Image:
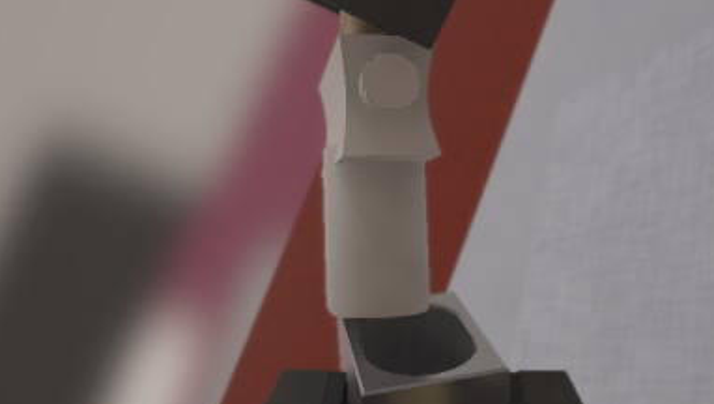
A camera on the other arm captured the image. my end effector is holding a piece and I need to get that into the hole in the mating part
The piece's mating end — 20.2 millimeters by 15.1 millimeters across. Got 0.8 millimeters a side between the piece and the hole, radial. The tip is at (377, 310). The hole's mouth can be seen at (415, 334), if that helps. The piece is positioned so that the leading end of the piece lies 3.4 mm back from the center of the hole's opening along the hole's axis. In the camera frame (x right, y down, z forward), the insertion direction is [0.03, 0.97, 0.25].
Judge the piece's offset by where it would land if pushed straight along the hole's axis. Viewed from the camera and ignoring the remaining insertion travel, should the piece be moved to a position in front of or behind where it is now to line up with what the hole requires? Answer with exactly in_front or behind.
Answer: in_front

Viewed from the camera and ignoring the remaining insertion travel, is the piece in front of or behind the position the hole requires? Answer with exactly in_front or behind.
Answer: behind

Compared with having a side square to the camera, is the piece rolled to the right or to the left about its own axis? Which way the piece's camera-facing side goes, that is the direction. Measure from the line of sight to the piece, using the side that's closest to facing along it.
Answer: Right

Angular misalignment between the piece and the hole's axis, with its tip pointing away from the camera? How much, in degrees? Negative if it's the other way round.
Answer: -20

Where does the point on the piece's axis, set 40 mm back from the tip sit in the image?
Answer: (369, 56)

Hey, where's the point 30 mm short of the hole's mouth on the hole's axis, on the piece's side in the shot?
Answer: (408, 144)

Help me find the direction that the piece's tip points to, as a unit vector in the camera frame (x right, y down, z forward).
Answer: [0.04, 0.99, -0.10]

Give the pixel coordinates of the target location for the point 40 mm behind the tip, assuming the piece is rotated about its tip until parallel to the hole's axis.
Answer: (364, 48)

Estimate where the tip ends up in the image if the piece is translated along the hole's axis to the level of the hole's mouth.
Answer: (378, 330)

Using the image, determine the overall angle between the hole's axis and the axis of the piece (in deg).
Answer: 20°
